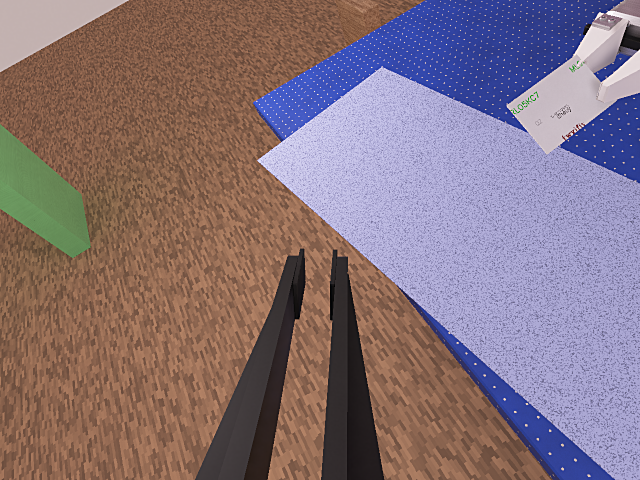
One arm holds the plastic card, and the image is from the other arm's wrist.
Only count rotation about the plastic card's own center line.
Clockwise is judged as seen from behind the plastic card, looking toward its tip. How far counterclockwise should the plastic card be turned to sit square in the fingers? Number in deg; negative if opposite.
-32
